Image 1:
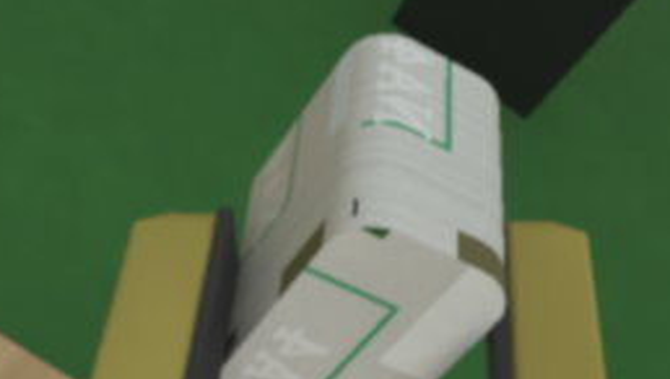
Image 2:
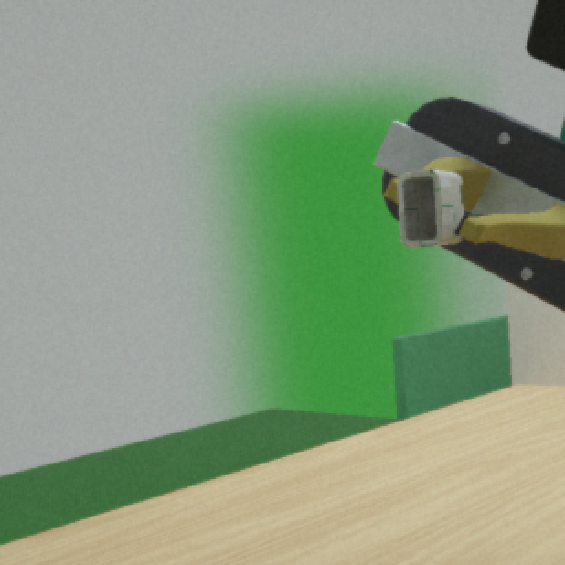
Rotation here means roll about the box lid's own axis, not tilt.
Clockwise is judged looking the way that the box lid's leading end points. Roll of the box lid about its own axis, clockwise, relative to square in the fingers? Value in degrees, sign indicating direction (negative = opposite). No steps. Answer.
31
